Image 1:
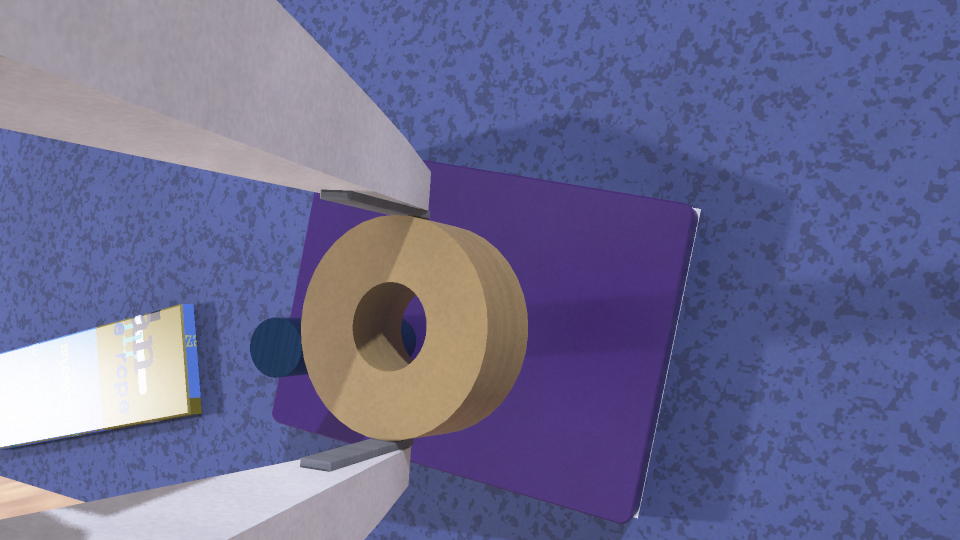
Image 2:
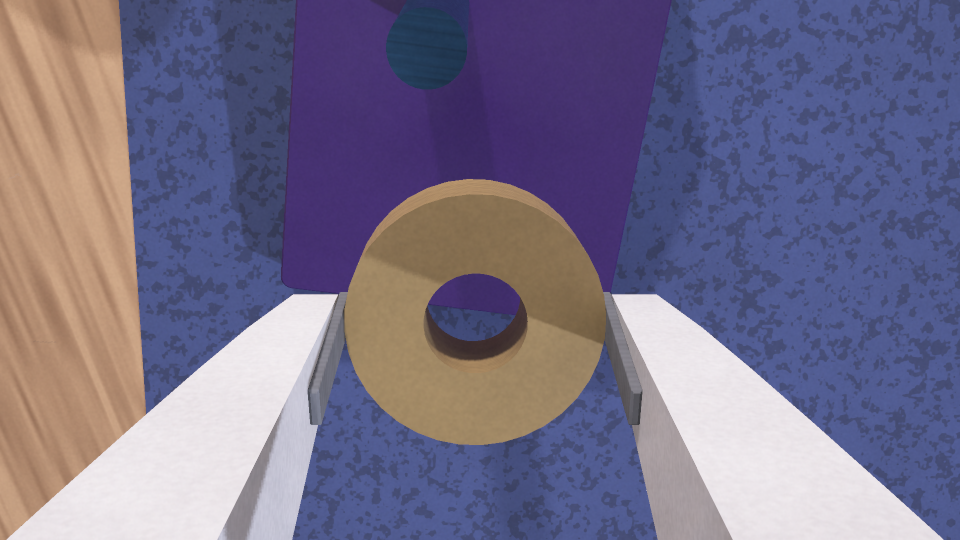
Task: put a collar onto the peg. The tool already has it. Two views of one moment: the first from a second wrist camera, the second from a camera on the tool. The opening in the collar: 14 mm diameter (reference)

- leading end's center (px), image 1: [435, 328]
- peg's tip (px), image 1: [275, 347]
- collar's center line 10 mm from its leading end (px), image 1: [402, 327]
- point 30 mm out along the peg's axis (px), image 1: [170, 353]
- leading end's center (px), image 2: [473, 296]
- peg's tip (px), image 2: [426, 49]
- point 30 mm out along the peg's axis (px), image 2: [413, 94]
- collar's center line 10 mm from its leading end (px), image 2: [474, 315]
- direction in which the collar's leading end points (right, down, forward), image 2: [-0.02, -0.24, 0.97]
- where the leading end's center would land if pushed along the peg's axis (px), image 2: [473, 279]
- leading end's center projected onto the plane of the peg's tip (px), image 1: [449, 328]
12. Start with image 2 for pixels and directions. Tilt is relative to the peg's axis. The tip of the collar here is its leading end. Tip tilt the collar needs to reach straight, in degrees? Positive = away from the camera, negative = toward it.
-9.0°
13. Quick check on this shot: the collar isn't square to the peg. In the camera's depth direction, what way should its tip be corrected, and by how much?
Toward the camera, 9.0°
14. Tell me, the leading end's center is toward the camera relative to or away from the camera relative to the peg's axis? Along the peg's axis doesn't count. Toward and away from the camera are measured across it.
away
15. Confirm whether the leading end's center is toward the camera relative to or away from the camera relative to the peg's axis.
away
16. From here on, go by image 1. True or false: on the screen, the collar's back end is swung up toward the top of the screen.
True
